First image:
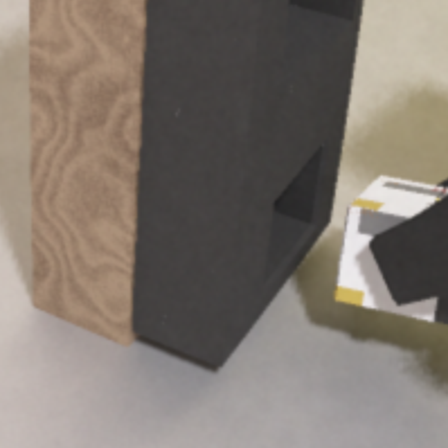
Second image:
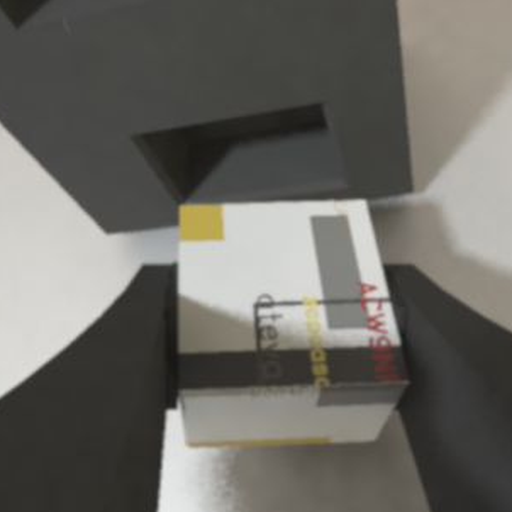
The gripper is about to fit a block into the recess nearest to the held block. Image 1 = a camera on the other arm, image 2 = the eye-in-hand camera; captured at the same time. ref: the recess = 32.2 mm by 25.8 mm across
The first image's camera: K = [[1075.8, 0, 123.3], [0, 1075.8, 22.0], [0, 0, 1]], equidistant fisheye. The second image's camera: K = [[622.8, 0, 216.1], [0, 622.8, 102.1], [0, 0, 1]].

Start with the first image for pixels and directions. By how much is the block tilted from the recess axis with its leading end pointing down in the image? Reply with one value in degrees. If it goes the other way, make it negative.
6
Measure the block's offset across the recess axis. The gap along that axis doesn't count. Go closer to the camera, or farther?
Closer.
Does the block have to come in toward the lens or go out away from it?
in
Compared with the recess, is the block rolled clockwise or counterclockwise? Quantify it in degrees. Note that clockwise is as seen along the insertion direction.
clockwise, 16°
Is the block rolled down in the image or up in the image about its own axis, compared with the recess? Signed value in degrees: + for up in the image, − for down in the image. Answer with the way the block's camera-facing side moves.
16
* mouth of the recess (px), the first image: (297, 215)
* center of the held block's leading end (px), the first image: (356, 235)
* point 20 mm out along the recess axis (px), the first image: (374, 241)
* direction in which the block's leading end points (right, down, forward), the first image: [-0.89, -0.14, 0.44]
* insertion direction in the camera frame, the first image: [-0.86, -0.24, 0.45]
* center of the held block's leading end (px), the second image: (268, 238)
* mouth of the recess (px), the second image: (245, 163)
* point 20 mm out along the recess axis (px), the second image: (249, 265)
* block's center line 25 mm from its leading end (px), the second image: (284, 389)
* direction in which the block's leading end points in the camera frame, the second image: [-0.04, -0.72, 0.69]
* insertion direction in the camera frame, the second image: [0.00, -0.79, 0.62]
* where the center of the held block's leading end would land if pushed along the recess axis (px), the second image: (264, 166)
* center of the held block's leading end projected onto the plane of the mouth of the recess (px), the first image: (301, 216)
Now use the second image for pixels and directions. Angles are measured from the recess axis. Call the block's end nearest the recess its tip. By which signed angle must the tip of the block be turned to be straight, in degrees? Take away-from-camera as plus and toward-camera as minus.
-6°
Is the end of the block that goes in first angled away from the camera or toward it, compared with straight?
away
